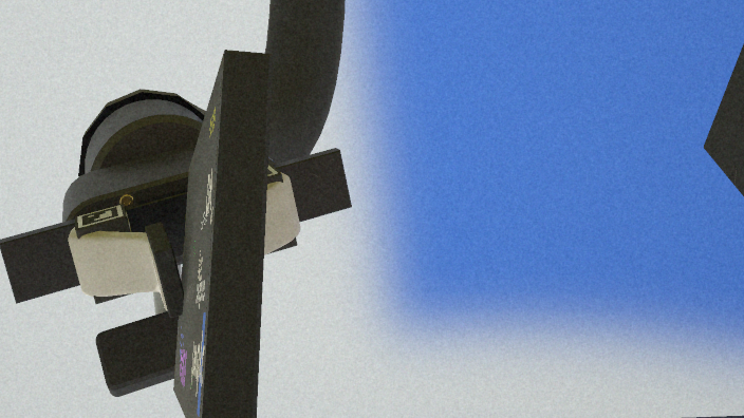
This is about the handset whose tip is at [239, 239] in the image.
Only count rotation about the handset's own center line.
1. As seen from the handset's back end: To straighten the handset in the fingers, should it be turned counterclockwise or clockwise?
Clockwise

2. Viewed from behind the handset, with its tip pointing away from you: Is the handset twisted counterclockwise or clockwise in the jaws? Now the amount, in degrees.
Counterclockwise, 19°
